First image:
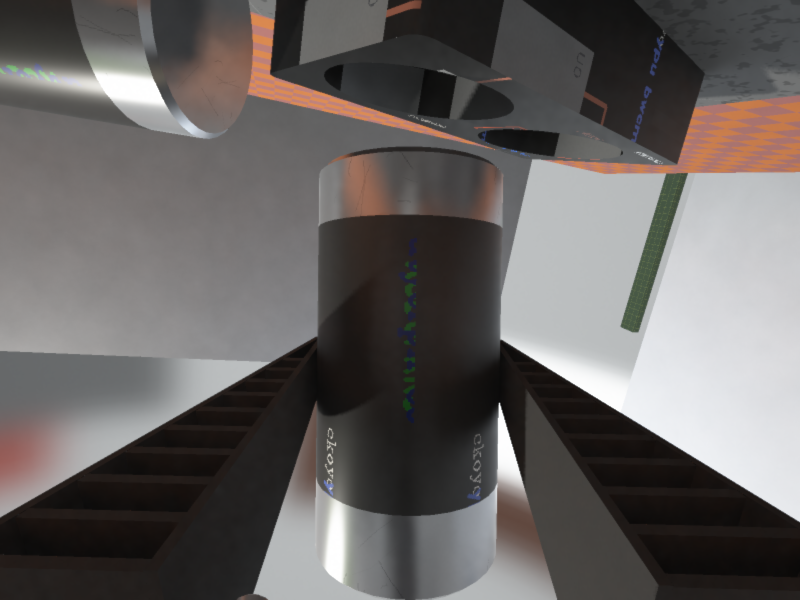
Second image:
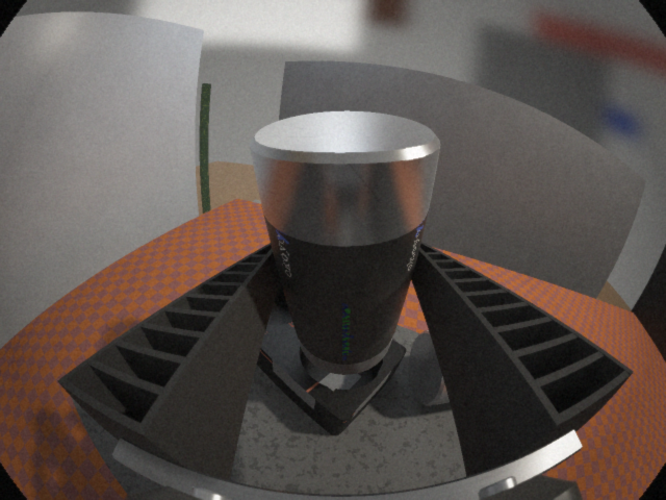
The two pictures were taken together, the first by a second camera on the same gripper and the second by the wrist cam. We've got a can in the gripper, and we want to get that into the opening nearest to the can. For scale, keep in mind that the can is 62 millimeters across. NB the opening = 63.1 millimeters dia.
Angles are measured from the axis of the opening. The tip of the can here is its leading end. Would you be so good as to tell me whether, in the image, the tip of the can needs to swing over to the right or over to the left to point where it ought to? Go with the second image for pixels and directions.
It needs to swing 6° over to the left.

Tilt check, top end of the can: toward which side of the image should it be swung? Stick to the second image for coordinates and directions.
Right

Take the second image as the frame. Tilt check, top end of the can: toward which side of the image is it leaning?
Left

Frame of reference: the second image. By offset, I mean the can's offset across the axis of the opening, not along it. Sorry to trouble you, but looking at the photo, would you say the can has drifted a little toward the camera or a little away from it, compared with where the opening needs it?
toward

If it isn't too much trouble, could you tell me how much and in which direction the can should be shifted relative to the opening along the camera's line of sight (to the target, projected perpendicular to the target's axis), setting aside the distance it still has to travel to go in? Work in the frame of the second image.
2.1 mm away from the camera

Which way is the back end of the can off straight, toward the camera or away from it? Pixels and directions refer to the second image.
Toward the camera, by 14°.

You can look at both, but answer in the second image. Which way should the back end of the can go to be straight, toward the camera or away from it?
Away from the camera, by 14°.

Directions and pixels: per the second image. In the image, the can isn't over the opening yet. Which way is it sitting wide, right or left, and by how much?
Left, 1.3 mm

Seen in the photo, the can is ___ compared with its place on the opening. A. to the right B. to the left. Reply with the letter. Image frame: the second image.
B

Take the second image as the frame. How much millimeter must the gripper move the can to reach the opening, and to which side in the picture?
1.3 mm to the right
